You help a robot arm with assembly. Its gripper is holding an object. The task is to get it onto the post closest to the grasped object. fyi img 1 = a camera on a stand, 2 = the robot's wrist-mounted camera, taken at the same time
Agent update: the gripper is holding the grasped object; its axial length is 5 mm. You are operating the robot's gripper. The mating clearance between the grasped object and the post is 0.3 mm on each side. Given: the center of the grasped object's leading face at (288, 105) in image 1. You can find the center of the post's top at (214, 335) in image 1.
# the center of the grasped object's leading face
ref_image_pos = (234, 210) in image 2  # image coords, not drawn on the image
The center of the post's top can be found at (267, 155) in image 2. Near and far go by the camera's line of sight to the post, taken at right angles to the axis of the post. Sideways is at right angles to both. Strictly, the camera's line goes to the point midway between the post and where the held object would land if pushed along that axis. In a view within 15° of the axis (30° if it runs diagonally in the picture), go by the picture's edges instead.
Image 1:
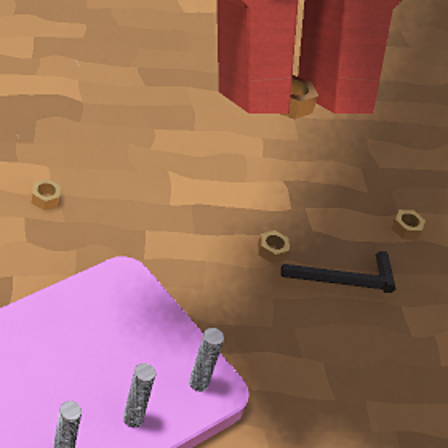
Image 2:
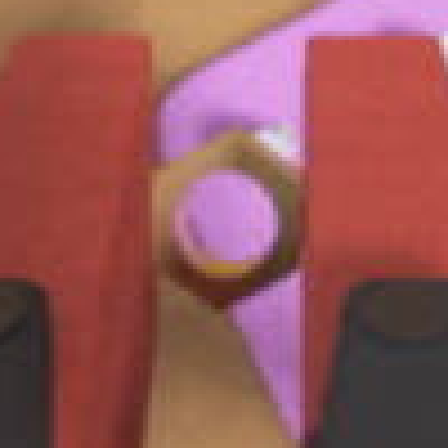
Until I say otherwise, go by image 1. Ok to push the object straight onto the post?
No. Swing the object's rear end 7 degrees toward the viewer, pivoting on its leading end. Then slide it straight on.

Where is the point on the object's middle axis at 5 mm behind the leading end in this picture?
(294, 87)

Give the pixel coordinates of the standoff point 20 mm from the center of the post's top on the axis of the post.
(228, 291)

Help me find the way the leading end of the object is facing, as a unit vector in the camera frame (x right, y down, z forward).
[-0.14, 0.81, 0.58]

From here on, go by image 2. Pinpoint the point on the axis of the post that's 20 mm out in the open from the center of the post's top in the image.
(262, 163)

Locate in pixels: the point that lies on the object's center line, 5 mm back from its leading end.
(225, 223)

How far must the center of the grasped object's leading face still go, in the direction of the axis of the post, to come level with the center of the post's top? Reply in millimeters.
86.3 mm

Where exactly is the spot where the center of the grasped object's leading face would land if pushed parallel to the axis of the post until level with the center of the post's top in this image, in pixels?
(267, 156)

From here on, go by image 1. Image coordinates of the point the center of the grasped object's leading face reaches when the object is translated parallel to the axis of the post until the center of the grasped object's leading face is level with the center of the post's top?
(213, 335)
